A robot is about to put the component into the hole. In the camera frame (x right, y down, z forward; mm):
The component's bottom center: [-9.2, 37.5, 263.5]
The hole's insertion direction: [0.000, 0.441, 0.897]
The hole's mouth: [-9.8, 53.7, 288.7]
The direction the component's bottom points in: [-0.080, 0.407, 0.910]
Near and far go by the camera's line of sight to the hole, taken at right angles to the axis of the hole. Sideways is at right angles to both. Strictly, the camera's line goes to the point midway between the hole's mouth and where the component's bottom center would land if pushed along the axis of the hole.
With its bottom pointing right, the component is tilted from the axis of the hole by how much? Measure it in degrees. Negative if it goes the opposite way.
-4
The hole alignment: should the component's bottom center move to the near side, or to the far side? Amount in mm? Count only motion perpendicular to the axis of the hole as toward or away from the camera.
Near side, 3.3 mm
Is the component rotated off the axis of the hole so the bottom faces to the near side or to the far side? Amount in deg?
Far side, 3°
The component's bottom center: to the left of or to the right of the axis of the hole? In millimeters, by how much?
Right, 1.0 mm
